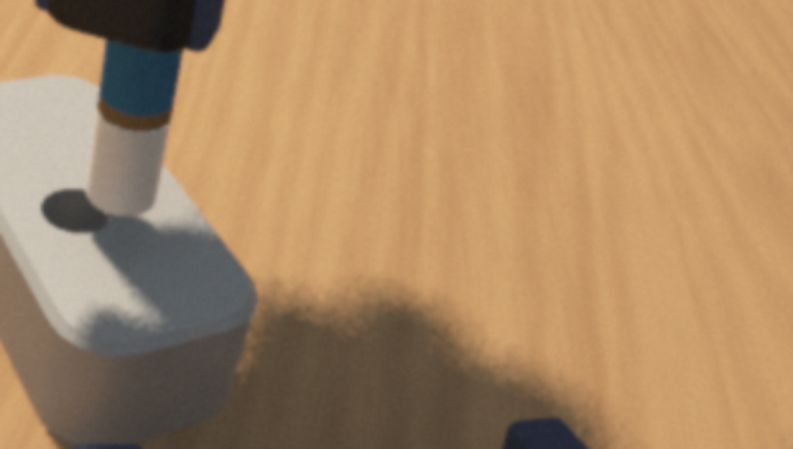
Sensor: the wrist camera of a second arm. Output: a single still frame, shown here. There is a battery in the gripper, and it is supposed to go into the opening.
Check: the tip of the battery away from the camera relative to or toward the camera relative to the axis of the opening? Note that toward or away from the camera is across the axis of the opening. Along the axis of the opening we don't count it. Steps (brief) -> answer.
Bottom at [120, 195], opening at [76, 210]
Gap along the axis ≈ 5.6 mm
Pushed straight in, it lands at [116, 224]
Its miss has a component of 8.5 px toward the camera
Scale that way ≈ 4.14 px/mm
Offset = 8.5 / 4.14 = 2.1 mm
=> toward

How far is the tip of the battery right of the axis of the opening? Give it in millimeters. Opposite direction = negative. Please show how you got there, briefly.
Bottom at [120, 195], opening at [76, 210]
Gap along the axis ≈ 5.6 mm
Pushed straight in, it lands at [116, 224]
Its miss has a component of 41.1 px right
Scale that way ≈ 6.61 px/mm
Offset = 41.1 / 6.61 = 6.2 mm
=> +6.2

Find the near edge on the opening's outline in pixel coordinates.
[72, 232]

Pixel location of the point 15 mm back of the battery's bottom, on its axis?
[134, 110]

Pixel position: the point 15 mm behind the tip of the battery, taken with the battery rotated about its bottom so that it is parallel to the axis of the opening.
[134, 109]
